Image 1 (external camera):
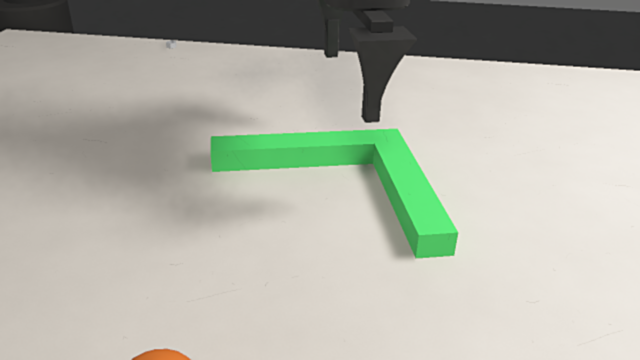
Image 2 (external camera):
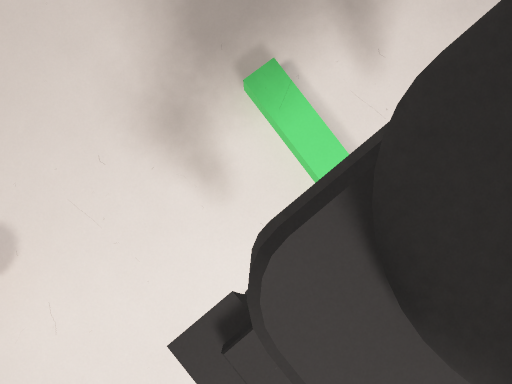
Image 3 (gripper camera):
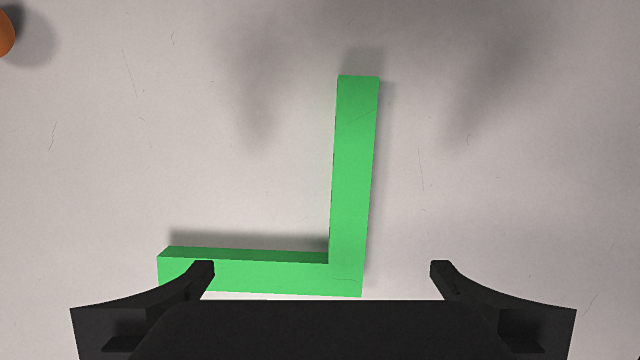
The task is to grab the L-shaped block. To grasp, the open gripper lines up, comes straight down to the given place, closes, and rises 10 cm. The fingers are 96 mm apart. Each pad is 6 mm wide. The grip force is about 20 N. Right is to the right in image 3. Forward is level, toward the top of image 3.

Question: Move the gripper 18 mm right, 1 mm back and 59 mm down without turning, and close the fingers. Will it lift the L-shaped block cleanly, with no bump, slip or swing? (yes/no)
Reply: yes

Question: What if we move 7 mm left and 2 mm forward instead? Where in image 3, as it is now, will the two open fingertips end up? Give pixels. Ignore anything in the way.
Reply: [198, 263] and [413, 264]

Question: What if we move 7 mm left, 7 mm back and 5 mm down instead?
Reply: [204, 276] and [409, 277]

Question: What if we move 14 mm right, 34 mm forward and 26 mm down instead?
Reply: [254, 182] and [445, 182]

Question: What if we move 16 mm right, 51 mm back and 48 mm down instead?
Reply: [271, 304] and [423, 304]

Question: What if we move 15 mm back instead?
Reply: [216, 299] and [426, 299]

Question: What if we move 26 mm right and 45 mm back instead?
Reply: [276, 354] and [478, 354]

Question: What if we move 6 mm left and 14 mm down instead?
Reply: [211, 254] and [407, 254]
